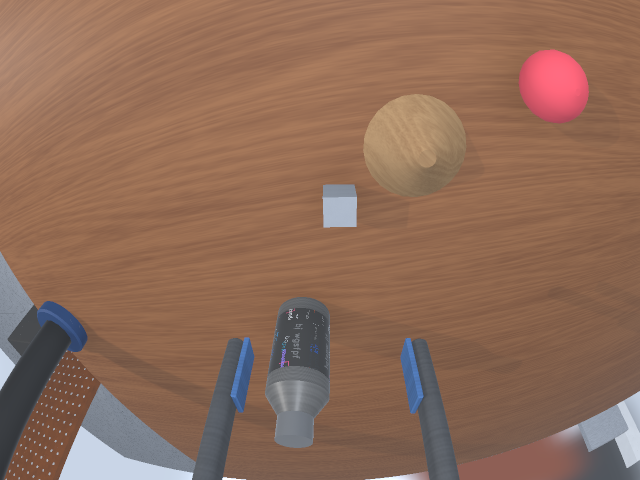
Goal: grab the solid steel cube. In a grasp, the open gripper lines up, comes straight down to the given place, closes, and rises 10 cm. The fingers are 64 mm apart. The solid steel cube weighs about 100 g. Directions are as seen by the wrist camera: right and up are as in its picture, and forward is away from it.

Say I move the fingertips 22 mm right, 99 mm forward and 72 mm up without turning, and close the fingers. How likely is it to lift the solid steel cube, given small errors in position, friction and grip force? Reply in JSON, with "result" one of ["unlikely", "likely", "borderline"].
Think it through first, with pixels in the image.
Open fingertips: (310, 203) and (397, 203)
Their height above the table: 13 mm
Way in: clear.
The fingers overlap it by 10 mm from their tips.
Width at the pads: 23 mm
Once gripped, the pads press on it head-on.
Weight: about 100 g
Center of mass: (339, 205), 2 mm horizontally from the middle of where it's gripped
The pads can hold that.
Answer: {"result": "likely"}
